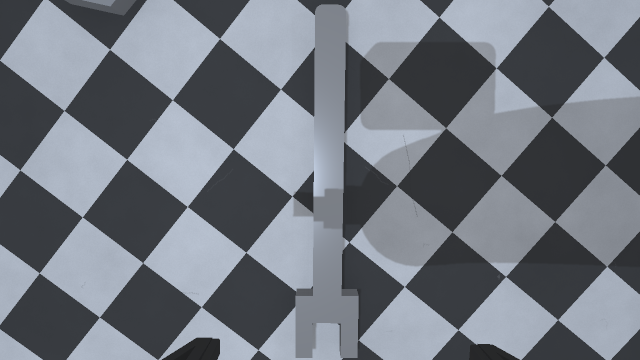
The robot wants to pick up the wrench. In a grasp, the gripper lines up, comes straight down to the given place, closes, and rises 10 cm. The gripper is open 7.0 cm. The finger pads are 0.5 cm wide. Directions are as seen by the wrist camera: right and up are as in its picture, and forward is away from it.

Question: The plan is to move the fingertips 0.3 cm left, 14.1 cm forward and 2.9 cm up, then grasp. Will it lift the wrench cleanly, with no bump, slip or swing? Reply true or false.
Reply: true

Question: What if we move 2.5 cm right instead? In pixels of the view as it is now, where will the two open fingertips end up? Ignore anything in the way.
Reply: (308, 345) and (555, 351)

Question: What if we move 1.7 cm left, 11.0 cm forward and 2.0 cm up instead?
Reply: (246, 223) and (361, 226)

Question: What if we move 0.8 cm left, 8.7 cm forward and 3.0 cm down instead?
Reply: (254, 320) and (382, 323)

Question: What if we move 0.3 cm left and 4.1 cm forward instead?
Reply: (243, 295) and (416, 299)

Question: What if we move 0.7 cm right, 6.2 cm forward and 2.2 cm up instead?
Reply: (274, 231) and (423, 236)
